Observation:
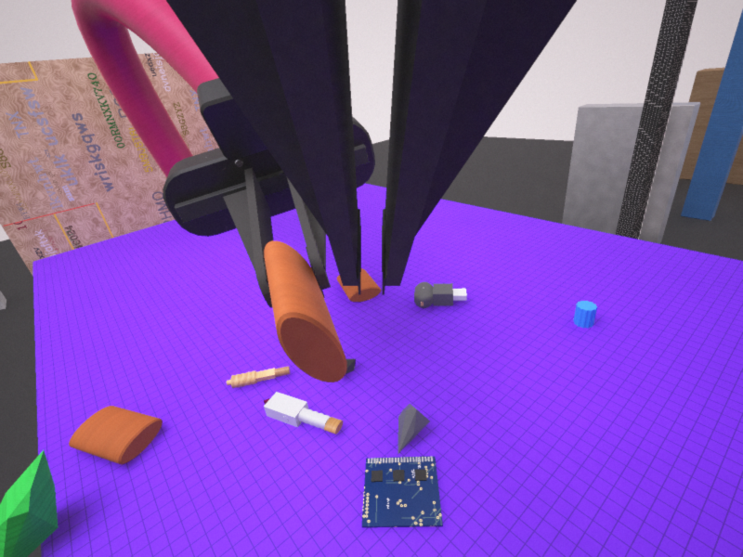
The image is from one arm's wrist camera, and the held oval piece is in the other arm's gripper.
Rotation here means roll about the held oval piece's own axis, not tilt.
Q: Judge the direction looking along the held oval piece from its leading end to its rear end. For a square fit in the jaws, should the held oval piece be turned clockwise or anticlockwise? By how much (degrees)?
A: Clockwise, 11.8°
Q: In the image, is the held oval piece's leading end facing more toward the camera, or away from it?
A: Toward
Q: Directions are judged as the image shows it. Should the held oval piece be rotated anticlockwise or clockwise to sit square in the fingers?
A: Clockwise
